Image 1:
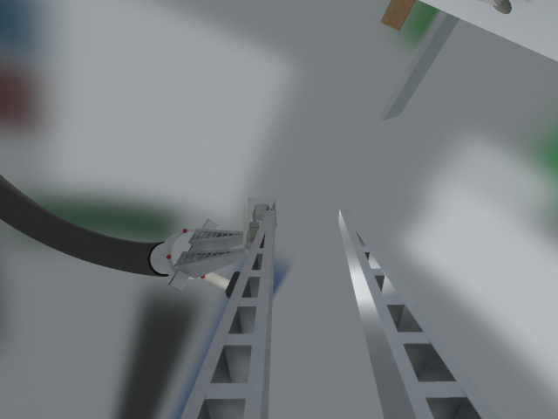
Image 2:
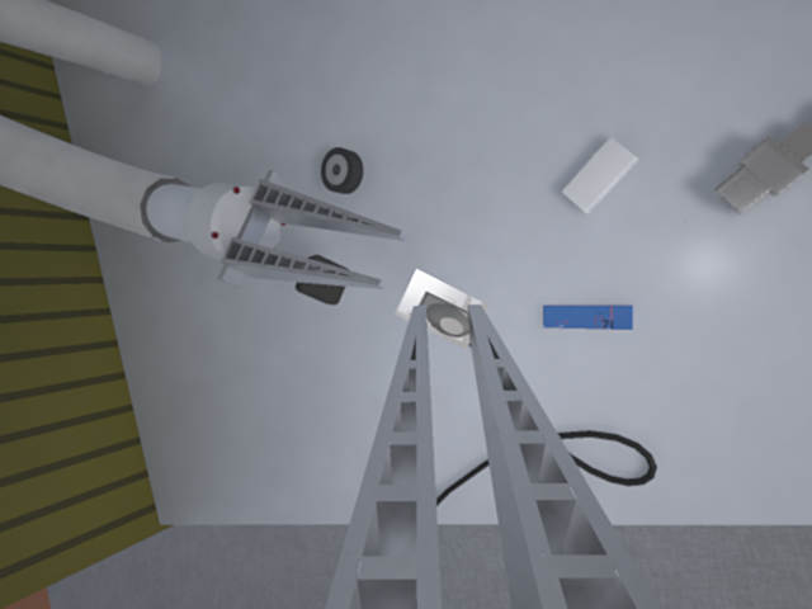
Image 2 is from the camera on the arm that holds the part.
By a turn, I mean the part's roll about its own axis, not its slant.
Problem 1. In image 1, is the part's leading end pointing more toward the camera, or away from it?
toward
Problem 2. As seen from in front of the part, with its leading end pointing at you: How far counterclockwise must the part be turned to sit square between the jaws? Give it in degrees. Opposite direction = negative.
-27
